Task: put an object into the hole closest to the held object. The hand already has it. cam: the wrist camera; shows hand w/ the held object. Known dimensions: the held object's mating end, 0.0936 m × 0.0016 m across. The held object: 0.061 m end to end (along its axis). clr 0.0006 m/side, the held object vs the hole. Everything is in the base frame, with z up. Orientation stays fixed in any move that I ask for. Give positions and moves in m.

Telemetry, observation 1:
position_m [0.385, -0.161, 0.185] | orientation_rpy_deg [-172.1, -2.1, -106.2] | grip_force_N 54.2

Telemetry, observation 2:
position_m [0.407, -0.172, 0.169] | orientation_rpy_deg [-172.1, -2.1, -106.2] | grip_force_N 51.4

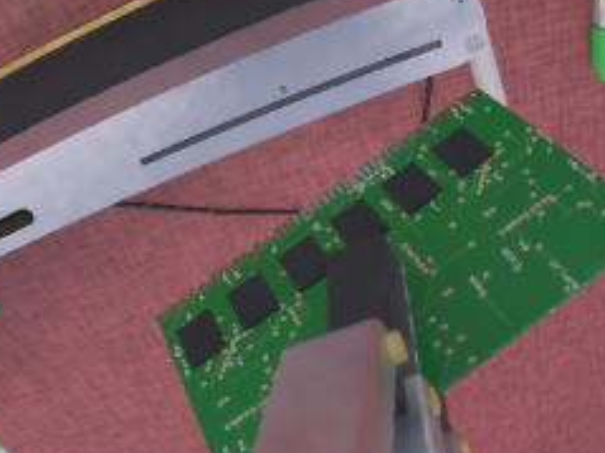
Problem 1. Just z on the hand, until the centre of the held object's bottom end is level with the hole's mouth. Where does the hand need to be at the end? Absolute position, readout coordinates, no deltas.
[0.407, -0.172, 0.119]

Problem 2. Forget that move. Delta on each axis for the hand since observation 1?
[0.022, -0.011, -0.016]

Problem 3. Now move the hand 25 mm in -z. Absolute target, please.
[0.407, -0.172, 0.144]

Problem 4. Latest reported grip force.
51.4 N
